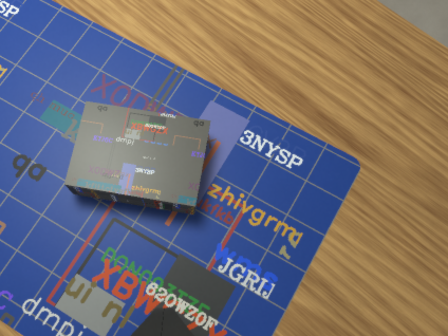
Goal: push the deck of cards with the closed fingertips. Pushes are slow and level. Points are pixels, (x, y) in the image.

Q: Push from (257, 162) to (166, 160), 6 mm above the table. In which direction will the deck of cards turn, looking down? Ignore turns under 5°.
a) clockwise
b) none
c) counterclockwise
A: b
